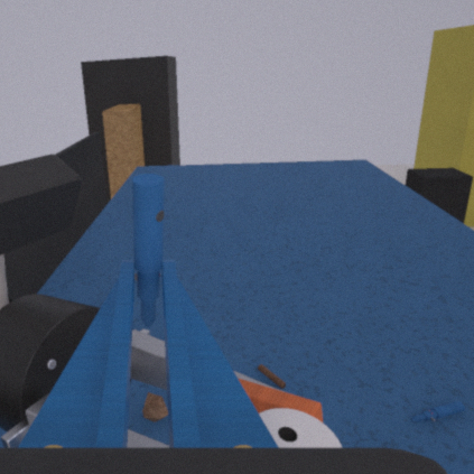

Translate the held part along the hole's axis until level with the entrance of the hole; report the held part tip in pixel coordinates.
(150, 379)
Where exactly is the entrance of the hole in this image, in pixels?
(287, 434)
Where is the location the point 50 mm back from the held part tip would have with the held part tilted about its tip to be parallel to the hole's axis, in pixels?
(143, 210)
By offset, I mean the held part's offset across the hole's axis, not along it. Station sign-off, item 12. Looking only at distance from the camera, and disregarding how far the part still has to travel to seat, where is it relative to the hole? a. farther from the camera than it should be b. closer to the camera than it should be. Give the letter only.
a
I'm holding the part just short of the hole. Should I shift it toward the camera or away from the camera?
I should shift it toward the camera.
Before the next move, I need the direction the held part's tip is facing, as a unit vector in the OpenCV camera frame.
[0.00, 0.89, 0.46]
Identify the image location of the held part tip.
(148, 324)
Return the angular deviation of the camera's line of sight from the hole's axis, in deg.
44 degrees
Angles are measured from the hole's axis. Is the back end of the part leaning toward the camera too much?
Yes
